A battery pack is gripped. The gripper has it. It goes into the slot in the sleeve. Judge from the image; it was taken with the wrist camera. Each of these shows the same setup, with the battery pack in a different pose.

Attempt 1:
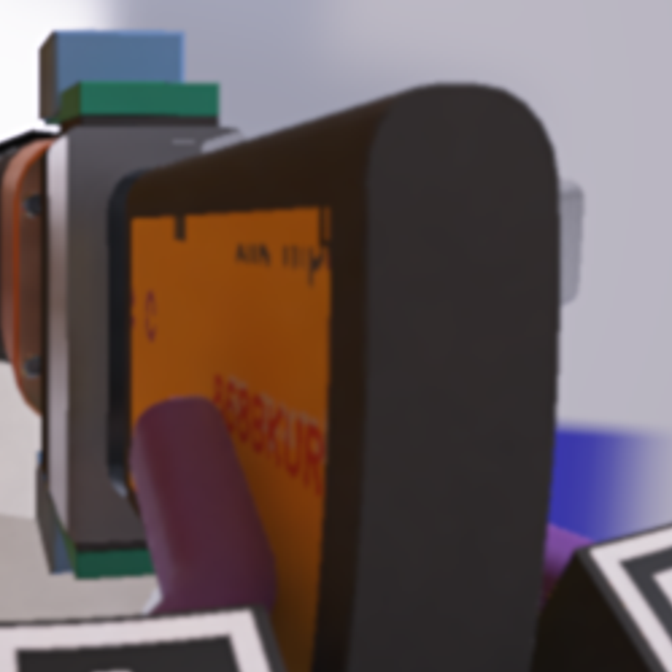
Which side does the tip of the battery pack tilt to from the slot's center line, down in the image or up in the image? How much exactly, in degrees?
0°

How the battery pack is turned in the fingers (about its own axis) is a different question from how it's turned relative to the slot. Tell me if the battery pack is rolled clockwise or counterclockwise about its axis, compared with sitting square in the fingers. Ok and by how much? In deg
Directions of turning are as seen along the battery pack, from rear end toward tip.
0°

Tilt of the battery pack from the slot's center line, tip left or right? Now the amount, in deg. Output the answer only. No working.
0°

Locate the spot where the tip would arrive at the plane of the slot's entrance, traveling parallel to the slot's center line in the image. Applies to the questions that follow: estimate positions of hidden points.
[159, 338]

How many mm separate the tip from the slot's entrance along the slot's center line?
Hard to tell from nearly end-on: roughly 6 to 20 mm. A side view would settle it.

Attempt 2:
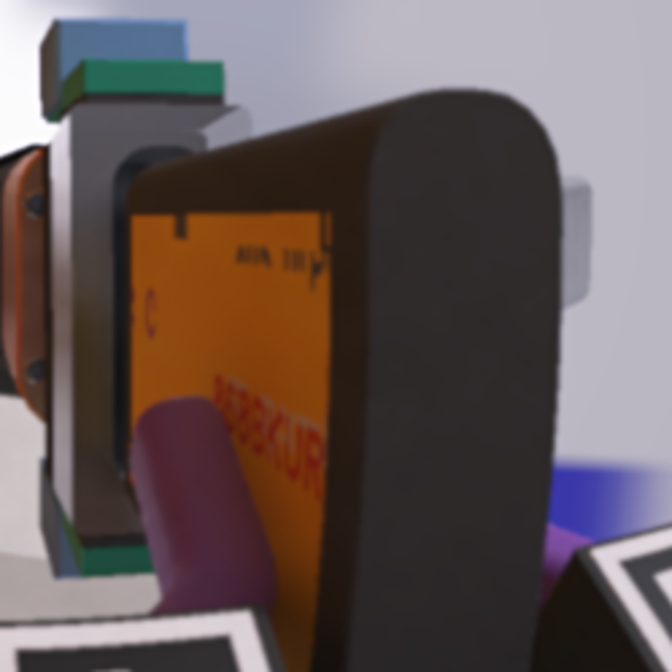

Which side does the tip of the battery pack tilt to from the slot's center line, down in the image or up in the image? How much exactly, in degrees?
Up, 3°

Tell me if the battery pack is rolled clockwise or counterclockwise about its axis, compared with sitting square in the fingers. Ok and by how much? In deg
0°

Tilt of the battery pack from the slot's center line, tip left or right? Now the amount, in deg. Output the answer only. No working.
0°

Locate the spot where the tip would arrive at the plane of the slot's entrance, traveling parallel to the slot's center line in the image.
[165, 340]

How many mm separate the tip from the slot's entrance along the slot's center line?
Hard to tell from nearly end-on: roughly 2 to 16 mm. A side view would settle it.

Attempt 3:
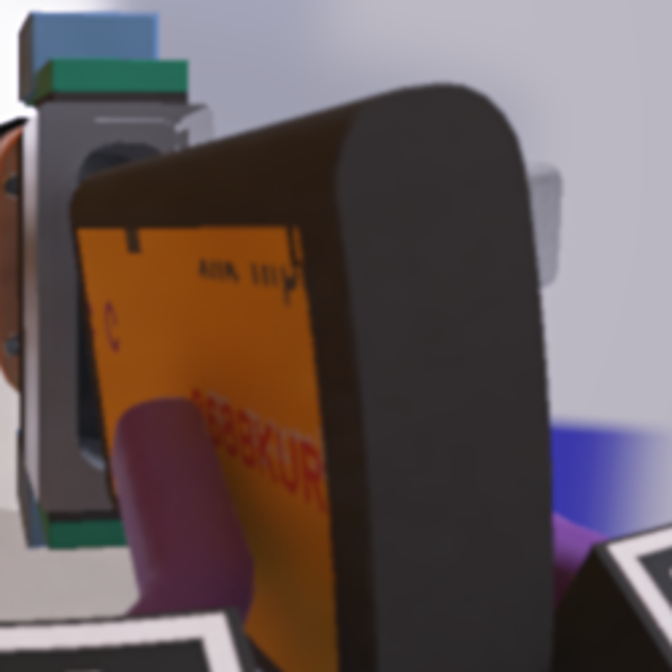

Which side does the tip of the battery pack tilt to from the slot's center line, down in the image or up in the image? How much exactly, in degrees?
0°

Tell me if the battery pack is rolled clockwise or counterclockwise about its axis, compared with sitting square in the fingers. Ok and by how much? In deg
Counterclockwise, 8°

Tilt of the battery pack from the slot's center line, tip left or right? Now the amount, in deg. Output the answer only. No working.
Left, 4°

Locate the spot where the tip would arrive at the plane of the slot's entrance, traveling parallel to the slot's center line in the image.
[120, 336]

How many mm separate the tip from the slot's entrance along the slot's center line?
Hard to tell from nearly end-on: roughly 9 to 24 mm. A side view would settle it.
